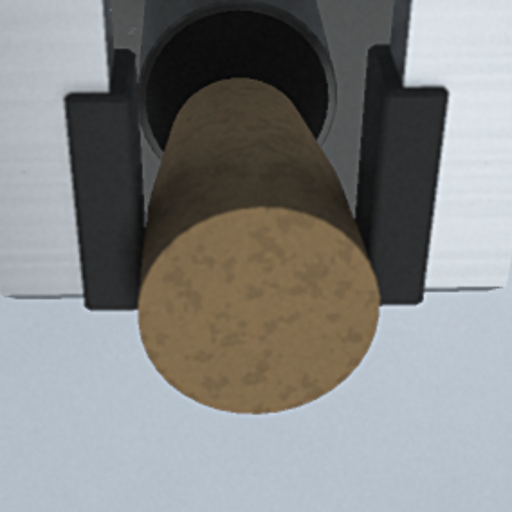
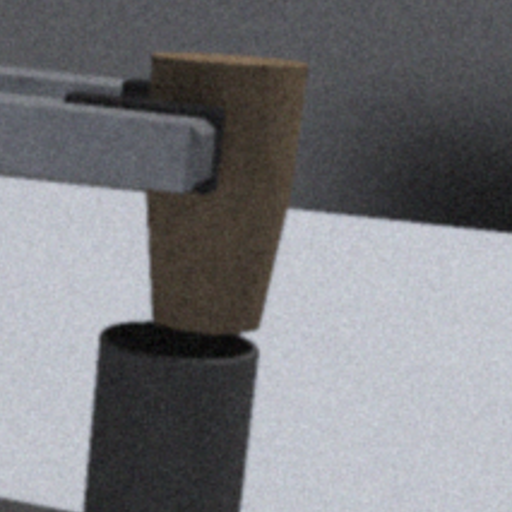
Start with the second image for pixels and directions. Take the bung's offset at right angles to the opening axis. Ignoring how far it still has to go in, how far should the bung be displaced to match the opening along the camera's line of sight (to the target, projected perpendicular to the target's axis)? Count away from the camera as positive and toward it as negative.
+1.0 mm
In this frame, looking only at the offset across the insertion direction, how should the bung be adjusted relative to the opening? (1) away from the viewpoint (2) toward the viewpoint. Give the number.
1
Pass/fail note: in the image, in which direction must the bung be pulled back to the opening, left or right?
Left
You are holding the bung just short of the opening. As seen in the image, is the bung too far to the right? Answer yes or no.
Yes
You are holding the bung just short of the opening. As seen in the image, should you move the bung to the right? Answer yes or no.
No
